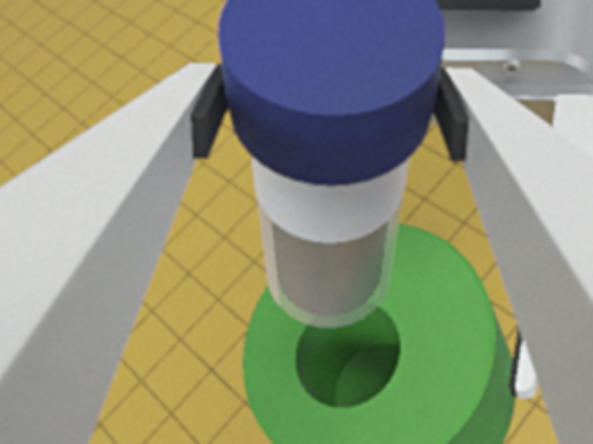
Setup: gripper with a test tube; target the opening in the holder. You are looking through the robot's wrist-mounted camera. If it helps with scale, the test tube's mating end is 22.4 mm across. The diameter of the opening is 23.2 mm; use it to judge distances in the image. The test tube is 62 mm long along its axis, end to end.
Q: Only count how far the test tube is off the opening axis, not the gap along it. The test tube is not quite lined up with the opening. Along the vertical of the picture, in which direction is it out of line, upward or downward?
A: Upward
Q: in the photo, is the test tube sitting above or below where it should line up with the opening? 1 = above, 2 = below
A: 1
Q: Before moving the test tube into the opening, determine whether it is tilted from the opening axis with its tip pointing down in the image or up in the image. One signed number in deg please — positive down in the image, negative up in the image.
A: +2
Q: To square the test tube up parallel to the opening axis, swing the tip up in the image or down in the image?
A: Up
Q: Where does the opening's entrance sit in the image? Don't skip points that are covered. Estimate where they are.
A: x=347, y=351
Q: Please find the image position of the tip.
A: x=329, y=271
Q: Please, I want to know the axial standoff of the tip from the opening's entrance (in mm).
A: 28.4 mm
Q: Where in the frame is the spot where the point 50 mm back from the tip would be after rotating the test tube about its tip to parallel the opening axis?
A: x=207, y=108
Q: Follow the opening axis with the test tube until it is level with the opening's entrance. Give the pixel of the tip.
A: x=372, y=329
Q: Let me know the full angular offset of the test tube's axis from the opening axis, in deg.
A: 19°
